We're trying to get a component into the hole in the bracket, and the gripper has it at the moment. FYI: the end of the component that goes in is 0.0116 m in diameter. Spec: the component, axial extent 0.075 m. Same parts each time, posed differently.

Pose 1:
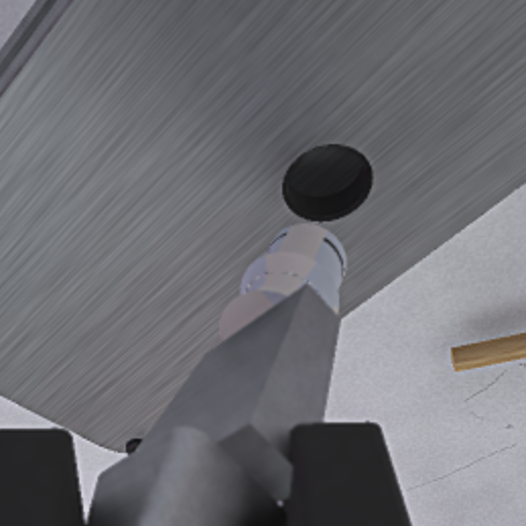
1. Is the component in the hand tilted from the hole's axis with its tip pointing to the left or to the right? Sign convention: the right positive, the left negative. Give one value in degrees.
18
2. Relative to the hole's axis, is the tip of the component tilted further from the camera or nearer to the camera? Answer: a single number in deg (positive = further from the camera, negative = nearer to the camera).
13
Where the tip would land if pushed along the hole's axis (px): [299, 203]

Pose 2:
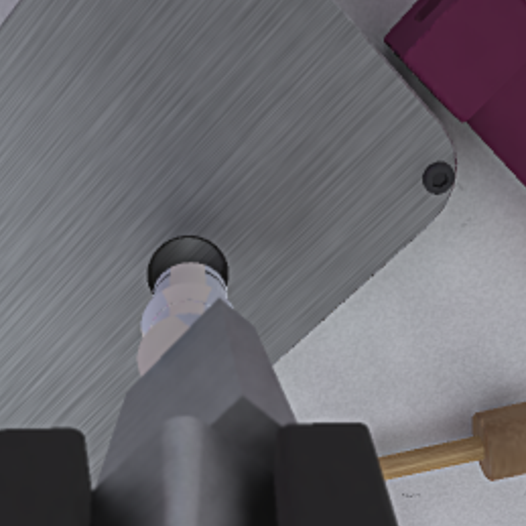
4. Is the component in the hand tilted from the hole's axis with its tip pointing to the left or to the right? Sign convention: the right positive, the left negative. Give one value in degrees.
2
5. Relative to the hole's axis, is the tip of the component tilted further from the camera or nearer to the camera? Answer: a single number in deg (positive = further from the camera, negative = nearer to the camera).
0
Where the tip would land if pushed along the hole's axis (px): [188, 264]

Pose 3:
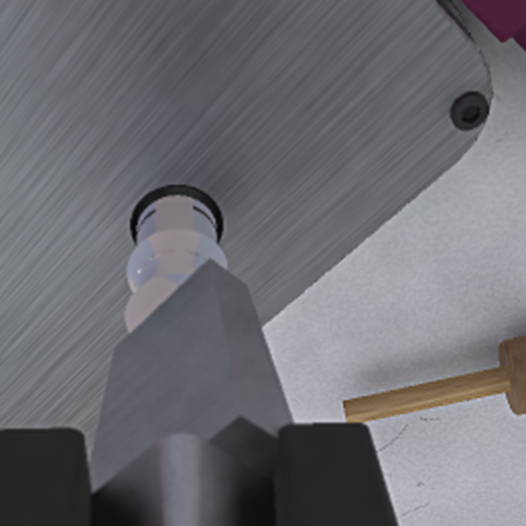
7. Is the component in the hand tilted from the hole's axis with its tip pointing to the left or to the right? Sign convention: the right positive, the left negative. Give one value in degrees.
0
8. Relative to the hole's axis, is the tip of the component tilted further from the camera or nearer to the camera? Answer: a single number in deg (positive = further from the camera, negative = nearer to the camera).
0
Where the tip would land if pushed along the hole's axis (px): [176, 226]

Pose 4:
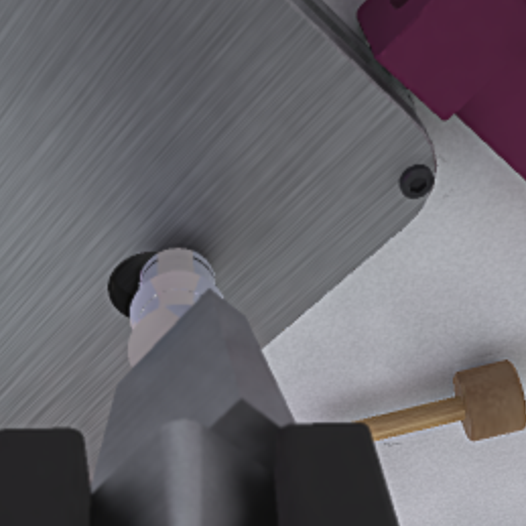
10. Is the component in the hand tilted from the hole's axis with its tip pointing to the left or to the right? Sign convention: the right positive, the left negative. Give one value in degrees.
2
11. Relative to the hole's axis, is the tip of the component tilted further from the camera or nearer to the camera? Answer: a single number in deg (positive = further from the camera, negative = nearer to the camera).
11
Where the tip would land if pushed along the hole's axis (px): [176, 270]

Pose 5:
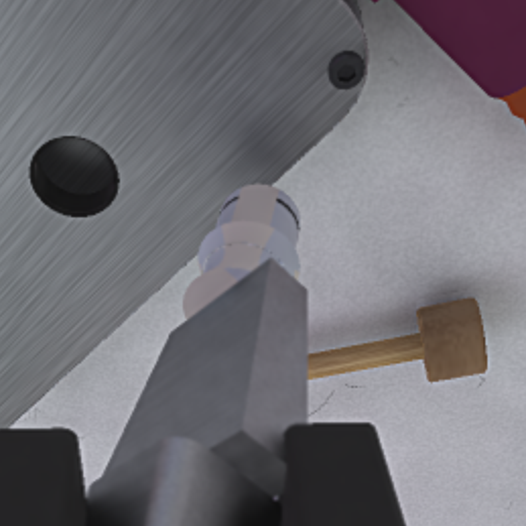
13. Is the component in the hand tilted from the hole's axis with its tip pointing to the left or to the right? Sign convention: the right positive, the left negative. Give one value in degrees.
9
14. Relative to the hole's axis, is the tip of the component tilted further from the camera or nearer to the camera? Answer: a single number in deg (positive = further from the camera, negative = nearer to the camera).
-3
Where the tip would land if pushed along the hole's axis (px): [260, 179]

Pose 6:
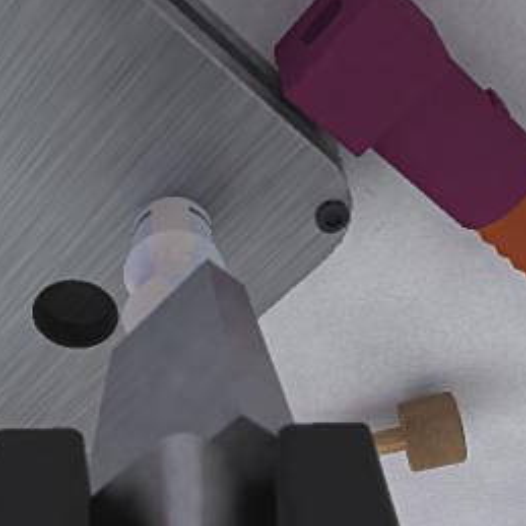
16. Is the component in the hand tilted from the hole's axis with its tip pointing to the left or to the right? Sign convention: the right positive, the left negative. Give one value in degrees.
0
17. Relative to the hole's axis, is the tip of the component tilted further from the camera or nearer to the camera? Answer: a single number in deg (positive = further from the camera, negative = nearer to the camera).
0
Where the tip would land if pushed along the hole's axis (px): [172, 229]

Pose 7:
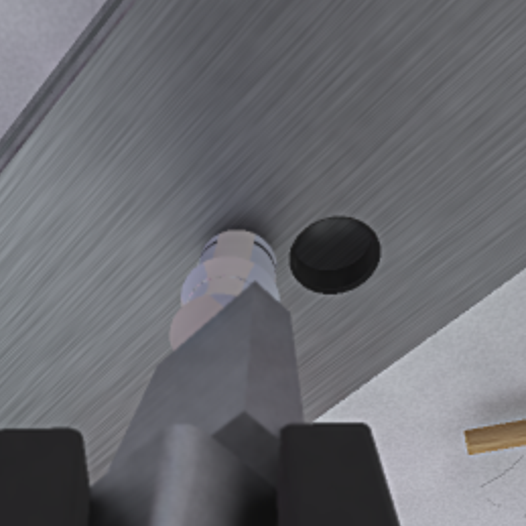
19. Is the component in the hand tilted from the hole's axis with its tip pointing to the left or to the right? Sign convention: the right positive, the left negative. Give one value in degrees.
6
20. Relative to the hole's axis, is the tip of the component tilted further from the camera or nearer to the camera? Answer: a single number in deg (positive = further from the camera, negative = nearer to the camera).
6
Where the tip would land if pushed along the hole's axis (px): [238, 255]

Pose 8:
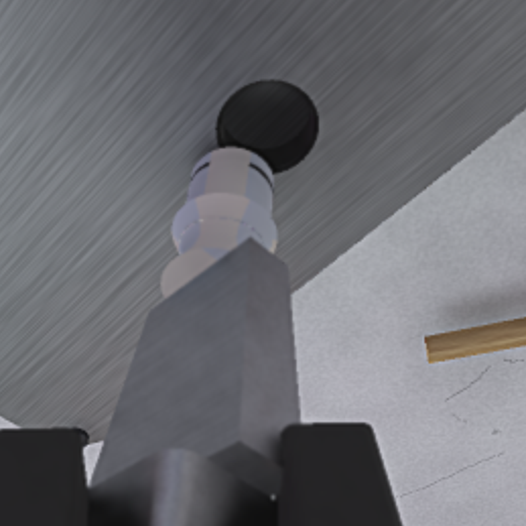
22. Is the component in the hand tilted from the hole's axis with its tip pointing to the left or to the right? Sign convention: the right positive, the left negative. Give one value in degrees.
7
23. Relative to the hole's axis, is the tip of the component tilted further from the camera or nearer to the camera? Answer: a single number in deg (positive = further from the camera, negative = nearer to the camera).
-6
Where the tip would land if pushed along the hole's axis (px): [232, 175]
